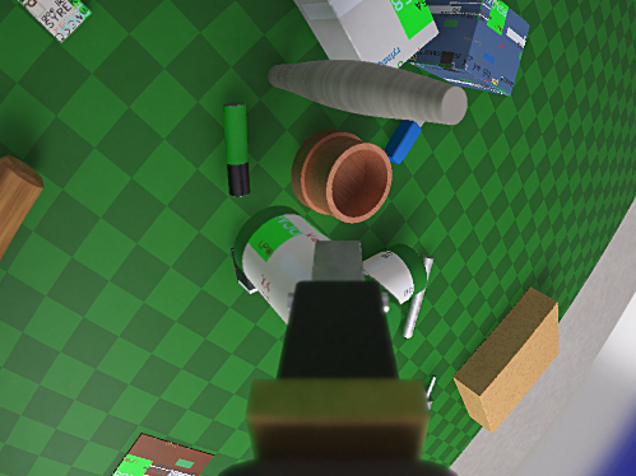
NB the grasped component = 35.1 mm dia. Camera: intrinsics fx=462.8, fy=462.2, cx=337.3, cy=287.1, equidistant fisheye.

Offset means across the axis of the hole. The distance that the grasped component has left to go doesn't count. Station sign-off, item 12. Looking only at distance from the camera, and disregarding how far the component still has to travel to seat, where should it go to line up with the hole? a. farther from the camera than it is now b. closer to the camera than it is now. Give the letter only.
a

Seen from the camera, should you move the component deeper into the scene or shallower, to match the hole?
Deeper

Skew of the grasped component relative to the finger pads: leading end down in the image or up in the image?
Up

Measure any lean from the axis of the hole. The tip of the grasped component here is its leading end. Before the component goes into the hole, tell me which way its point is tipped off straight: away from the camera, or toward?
Toward

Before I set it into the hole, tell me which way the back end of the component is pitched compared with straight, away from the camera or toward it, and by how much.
Away from the camera by 6°
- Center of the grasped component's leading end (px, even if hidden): (267, 239)
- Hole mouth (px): (360, 183)
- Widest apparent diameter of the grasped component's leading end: 70 px
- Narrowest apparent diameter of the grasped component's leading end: 51 px
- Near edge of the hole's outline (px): (337, 168)
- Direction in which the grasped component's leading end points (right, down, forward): [-0.58, -0.56, 0.59]
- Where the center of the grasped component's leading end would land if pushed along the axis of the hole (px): (259, 233)
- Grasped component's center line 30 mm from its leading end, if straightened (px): (304, 266)
